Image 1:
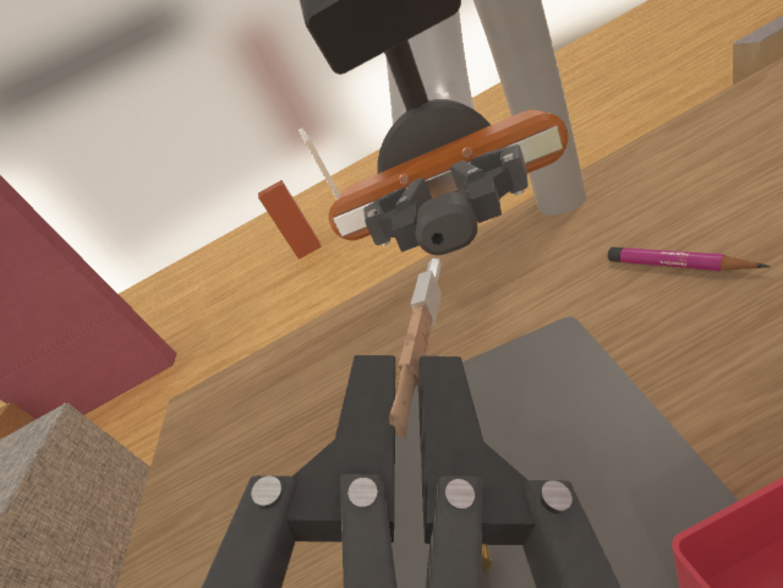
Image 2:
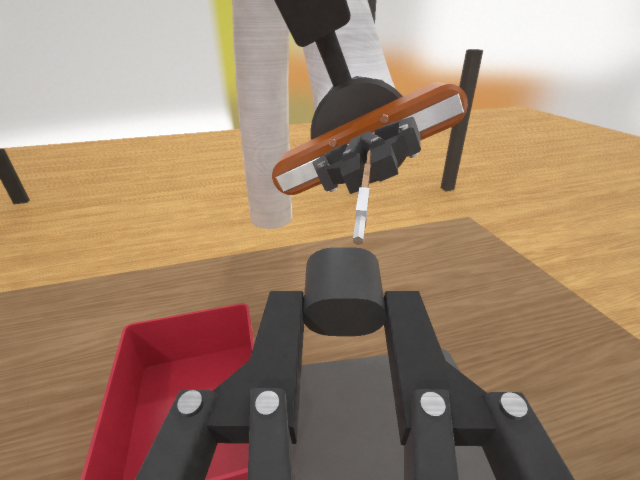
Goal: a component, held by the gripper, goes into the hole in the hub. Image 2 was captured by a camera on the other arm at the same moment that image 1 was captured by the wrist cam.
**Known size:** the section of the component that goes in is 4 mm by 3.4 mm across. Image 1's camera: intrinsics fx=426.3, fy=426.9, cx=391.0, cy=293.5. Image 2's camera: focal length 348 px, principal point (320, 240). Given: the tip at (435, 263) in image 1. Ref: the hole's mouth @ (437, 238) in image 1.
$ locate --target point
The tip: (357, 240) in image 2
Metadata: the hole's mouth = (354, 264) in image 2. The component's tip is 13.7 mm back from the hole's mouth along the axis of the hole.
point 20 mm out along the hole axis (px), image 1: (438, 260)
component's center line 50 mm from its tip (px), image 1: (410, 370)
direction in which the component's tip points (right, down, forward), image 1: [0.19, -0.52, 0.83]
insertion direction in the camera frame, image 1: [0.08, -0.44, 0.90]
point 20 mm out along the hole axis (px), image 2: (351, 222)
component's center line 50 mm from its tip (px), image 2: (367, 171)
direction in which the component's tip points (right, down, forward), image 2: [-0.17, 0.62, -0.77]
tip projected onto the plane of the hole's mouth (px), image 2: (360, 270)
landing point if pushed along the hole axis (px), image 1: (434, 248)

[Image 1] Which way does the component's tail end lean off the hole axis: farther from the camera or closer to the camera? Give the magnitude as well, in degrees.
farther, 5°

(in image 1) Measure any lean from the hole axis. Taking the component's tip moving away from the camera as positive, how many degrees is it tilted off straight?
-5°

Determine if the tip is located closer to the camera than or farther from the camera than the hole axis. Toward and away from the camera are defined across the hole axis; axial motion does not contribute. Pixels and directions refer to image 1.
farther

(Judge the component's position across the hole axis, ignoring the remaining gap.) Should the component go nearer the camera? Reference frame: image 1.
Yes

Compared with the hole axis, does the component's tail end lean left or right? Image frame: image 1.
left
